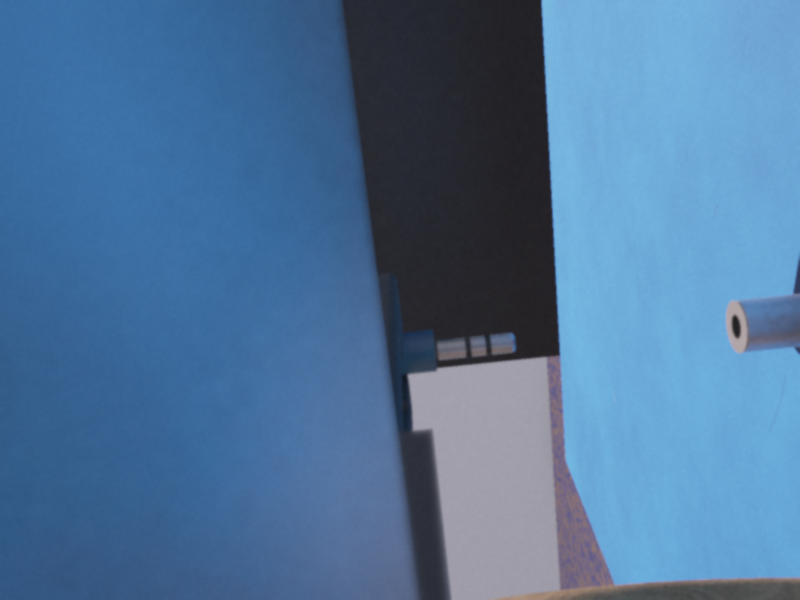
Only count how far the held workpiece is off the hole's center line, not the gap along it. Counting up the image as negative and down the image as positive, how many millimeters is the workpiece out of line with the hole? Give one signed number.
-1.2 mm

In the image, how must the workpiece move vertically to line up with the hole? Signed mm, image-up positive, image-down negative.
-1.2 mm

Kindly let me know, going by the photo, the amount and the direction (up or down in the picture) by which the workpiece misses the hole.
Up, 1.2 mm

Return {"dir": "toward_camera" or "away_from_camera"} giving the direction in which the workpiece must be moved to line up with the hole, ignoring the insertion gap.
{"dir": "toward_camera"}

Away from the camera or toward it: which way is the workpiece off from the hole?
away

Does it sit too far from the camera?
Yes.
